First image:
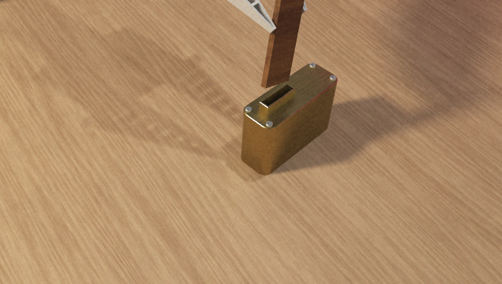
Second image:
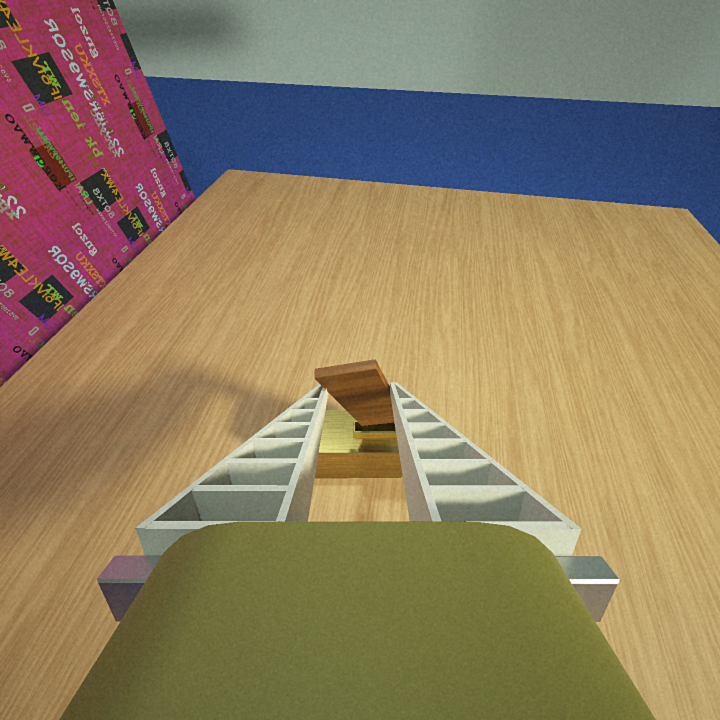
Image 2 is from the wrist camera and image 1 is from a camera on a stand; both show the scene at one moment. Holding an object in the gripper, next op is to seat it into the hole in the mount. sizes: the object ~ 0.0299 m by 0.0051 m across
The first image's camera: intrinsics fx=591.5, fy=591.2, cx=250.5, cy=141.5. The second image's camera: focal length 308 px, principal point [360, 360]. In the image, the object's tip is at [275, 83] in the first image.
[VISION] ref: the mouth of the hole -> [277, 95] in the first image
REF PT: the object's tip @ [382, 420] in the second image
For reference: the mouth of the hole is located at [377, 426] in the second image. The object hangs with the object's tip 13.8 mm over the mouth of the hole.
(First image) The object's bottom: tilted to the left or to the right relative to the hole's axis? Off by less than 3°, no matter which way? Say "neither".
left

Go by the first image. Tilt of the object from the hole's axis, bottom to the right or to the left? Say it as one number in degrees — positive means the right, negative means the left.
-4

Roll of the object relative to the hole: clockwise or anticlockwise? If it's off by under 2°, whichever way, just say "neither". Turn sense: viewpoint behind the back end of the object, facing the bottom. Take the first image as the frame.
neither

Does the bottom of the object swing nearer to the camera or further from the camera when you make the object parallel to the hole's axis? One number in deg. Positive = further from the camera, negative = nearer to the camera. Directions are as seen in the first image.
18

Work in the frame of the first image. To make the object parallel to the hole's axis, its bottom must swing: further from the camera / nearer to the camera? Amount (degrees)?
18° further

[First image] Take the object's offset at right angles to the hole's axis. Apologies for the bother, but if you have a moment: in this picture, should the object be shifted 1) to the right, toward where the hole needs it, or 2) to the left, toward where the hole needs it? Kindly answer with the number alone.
1
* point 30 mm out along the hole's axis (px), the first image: [280, 67]
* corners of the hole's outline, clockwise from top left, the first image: [261, 101], [287, 84], [293, 88], [268, 106]
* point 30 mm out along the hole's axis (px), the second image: [379, 406]
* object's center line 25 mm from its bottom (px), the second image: [373, 408]
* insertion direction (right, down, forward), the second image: [0.00, 0.60, 0.80]
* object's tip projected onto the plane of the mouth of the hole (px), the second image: [381, 428]
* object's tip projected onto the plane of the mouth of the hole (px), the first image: [273, 95]

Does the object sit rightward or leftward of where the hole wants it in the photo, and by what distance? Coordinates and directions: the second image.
Rightward, 3.3 mm

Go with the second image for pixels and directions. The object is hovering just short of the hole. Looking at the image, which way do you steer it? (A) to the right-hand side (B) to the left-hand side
B
